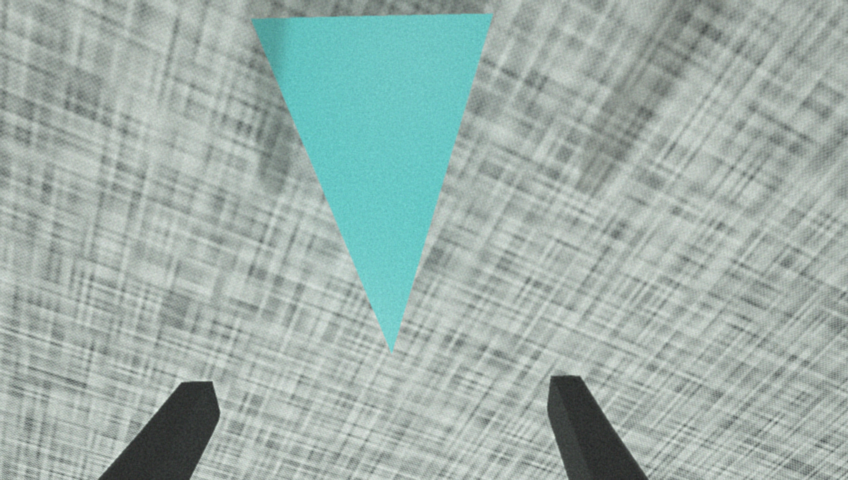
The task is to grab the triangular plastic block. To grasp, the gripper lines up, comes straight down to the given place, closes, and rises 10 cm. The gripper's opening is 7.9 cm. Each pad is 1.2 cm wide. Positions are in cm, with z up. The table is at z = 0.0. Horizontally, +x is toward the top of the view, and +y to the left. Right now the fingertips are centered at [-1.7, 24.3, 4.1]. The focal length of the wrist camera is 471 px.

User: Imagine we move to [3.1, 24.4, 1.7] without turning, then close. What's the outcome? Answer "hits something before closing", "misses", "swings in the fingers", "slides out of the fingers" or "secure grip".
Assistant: secure grip

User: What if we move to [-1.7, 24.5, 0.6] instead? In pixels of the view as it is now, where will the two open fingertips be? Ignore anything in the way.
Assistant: [255, 312] and [513, 308]

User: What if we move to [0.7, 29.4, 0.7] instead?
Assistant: [67, 243] and [347, 239]
